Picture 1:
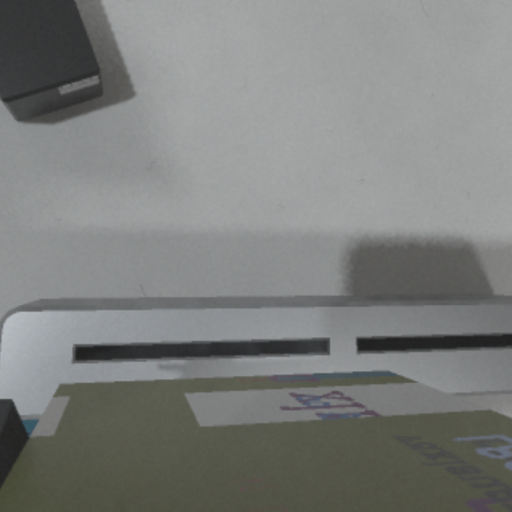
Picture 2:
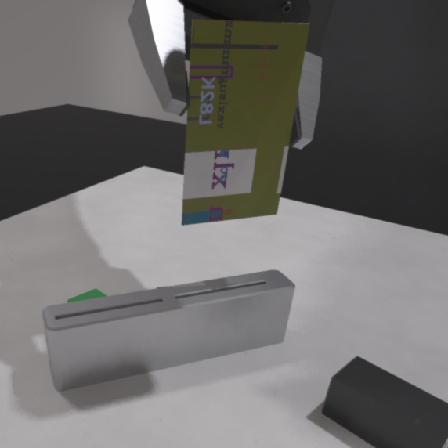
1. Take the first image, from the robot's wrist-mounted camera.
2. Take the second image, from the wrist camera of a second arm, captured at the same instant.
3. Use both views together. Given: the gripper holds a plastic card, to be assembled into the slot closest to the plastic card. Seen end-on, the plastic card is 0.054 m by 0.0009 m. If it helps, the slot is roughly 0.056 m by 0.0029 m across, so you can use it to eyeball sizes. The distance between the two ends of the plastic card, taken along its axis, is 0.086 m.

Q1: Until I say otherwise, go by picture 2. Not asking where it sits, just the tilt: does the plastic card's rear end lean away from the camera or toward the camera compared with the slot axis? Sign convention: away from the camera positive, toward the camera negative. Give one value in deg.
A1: 0
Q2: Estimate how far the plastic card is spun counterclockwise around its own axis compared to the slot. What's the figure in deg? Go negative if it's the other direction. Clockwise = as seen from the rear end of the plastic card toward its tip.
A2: 0
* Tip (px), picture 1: (233, 379)
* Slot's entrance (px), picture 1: (207, 350)
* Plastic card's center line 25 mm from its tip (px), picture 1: (263, 409)
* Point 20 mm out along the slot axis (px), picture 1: (219, 361)
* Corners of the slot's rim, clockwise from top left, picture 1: (75, 346), (328, 339), (328, 352), (74, 361)
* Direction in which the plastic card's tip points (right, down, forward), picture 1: [-0.26, 0.20, 0.94]
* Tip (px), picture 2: (230, 219)
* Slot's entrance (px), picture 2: (222, 289)
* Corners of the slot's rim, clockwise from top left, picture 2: (174, 295), (264, 280), (267, 282), (176, 298)
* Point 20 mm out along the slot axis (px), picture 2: (225, 256)
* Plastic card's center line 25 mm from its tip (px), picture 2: (236, 170)
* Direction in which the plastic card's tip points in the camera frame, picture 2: [-0.04, 0.84, 0.54]
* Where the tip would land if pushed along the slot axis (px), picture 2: (222, 288)
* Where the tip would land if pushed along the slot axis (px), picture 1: (205, 351)
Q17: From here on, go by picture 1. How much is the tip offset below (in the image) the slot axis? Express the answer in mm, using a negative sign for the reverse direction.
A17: 0
